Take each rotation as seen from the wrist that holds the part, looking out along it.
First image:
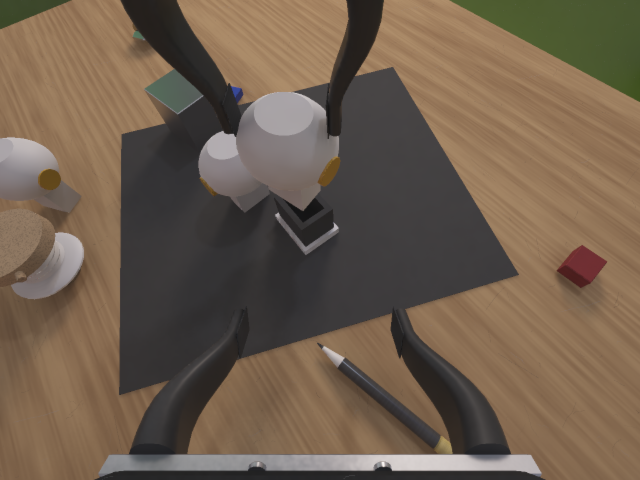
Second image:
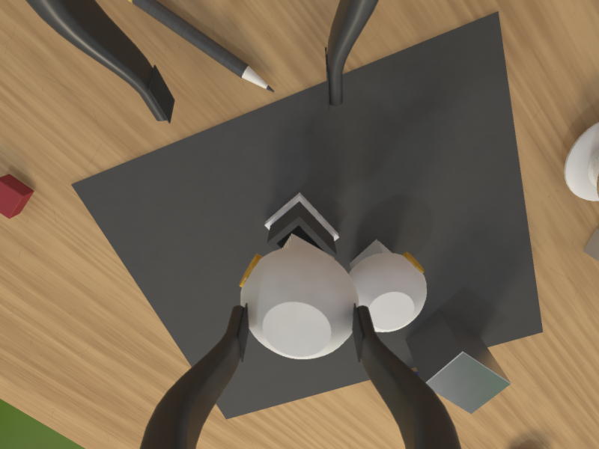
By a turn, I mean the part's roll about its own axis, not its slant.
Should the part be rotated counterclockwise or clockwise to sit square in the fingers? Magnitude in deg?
31 degrees counterclockwise
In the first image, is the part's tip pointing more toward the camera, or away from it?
Away
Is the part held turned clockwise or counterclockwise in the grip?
Clockwise
